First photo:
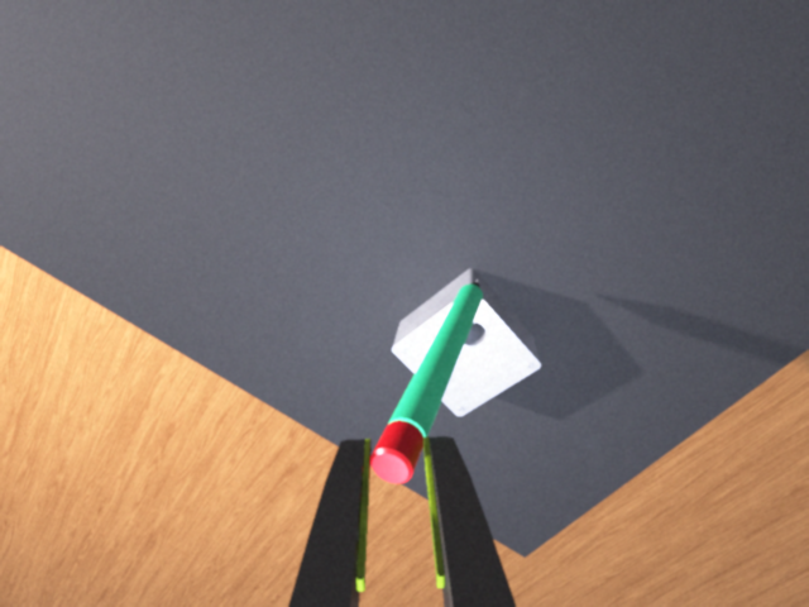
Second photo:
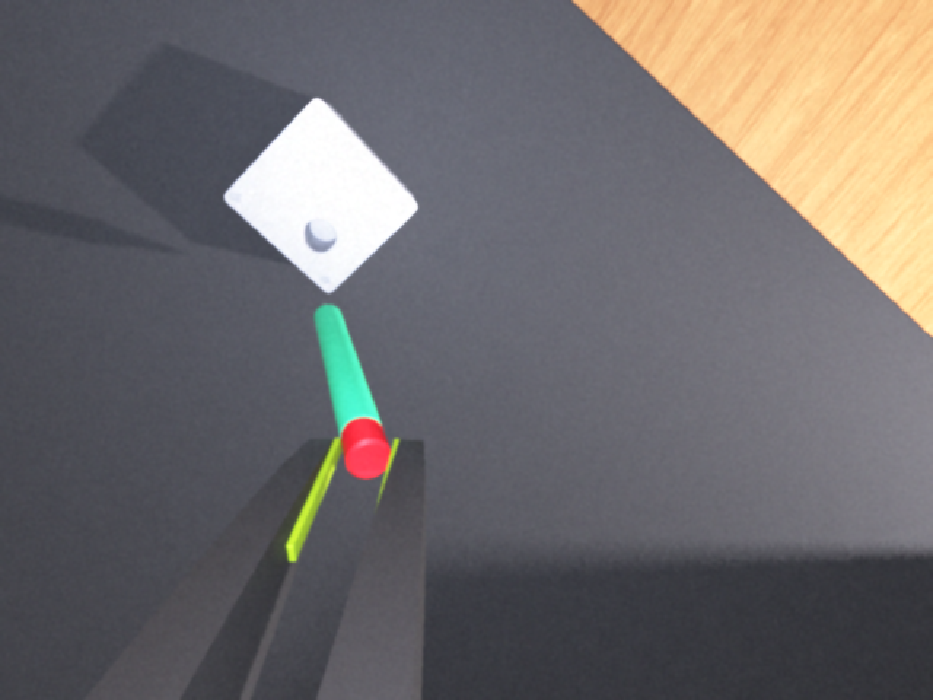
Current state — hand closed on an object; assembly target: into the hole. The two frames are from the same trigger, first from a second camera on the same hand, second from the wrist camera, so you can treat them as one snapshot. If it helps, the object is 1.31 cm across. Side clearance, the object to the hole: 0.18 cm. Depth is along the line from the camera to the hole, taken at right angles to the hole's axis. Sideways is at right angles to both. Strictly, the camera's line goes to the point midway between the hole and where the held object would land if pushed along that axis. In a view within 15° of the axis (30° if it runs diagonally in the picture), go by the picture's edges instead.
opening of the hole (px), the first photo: (472, 334)
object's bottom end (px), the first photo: (477, 281)
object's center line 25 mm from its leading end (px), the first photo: (469, 298)
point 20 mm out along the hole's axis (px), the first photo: (472, 351)
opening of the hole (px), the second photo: (319, 236)
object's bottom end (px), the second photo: (324, 304)
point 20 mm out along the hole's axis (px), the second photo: (314, 244)
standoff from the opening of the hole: 1.8 mm
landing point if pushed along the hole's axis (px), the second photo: (324, 303)
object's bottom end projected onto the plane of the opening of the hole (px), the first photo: (477, 280)

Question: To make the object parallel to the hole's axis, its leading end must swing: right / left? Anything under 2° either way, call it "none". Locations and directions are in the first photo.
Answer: left

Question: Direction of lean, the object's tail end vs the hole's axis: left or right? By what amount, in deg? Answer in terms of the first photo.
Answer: left, 11°

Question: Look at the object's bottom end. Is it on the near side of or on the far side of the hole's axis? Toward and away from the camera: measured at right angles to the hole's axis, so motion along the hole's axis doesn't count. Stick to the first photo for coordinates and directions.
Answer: near side

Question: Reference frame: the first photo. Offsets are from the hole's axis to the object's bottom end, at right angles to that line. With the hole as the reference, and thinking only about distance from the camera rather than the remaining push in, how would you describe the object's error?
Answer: Closer to the camera than the target

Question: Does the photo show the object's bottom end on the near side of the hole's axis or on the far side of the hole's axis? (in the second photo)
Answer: far side

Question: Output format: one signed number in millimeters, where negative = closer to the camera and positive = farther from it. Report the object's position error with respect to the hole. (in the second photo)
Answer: 32.2
